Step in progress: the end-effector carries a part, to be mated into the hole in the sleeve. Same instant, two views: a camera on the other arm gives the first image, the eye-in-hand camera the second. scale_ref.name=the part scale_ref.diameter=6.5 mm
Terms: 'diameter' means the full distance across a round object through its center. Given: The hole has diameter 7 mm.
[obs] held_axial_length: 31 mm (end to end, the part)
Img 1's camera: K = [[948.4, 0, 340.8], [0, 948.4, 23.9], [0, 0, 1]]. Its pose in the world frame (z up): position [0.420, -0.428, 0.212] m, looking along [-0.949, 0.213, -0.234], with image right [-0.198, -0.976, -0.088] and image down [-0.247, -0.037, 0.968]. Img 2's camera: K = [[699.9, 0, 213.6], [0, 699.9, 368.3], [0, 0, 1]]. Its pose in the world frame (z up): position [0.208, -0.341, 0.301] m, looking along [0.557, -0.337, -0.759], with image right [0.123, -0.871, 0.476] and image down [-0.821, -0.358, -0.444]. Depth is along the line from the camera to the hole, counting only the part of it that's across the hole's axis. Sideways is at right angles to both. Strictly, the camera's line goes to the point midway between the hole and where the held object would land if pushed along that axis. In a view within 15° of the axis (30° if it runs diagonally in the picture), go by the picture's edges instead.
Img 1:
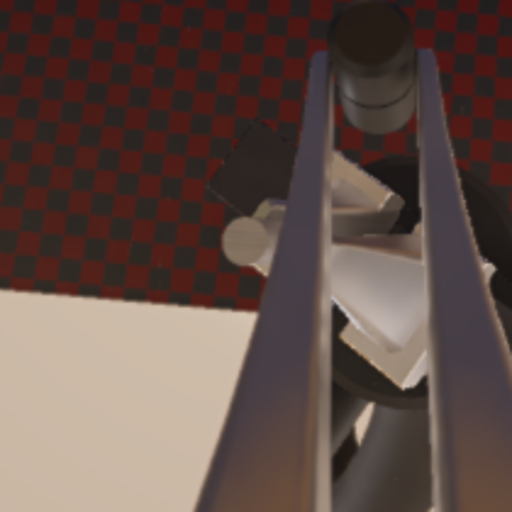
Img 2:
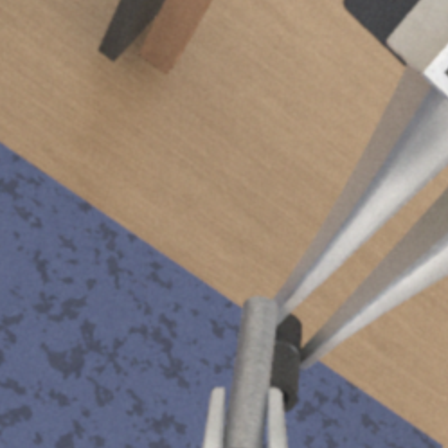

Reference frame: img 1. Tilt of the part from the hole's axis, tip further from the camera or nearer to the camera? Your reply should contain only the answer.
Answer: Nearer
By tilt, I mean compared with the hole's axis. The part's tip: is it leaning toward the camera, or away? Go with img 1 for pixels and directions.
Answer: toward
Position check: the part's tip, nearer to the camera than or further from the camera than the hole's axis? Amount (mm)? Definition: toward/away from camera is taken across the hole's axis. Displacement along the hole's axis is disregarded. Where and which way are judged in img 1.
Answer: Nearer, 10.5 mm
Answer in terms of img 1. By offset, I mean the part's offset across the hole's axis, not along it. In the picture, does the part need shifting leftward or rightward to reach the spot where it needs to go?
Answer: It needs shifting rightward.
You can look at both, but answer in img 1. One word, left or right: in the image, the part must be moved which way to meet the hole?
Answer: right
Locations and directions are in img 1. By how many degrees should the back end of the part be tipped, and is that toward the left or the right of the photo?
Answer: 10°, toward the left.
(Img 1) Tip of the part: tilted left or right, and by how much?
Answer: Left by 10°
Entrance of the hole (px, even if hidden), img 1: (378,98)
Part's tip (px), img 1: (244,241)
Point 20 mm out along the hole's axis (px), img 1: (384,137)
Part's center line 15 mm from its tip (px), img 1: (273,241)
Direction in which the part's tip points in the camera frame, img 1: [-0.20, -0.22, -0.96]
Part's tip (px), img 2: (260,307)
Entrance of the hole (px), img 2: (272,398)
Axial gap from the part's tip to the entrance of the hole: 2.6 mm
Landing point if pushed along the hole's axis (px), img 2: (261,298)
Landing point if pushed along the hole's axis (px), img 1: (241,237)
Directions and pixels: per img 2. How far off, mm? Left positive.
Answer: 4.5 mm
